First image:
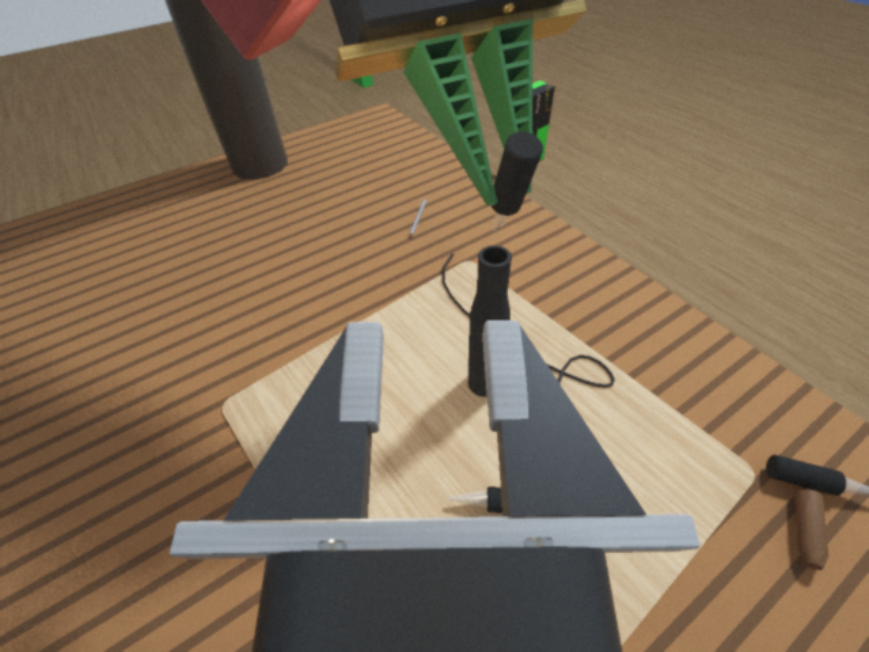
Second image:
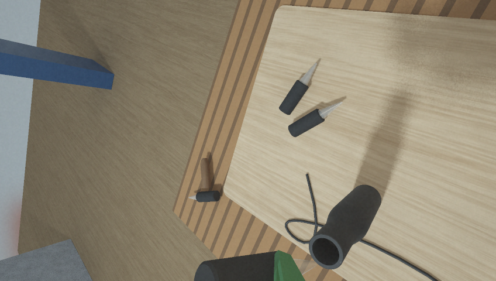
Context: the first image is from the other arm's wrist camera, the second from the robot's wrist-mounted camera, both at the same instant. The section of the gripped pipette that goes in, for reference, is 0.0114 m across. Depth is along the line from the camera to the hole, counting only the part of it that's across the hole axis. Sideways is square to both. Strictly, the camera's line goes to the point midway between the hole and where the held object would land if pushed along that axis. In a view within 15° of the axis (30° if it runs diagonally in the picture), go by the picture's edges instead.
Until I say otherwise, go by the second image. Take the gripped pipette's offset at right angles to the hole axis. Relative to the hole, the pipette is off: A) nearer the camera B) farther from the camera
A
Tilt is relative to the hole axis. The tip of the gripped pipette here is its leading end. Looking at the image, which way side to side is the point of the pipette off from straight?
Right
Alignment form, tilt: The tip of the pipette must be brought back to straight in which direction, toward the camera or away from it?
The tip must be brought back 4° toward the camera.
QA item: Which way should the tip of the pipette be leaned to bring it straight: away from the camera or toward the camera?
The tip should be leaned 4° toward the camera.
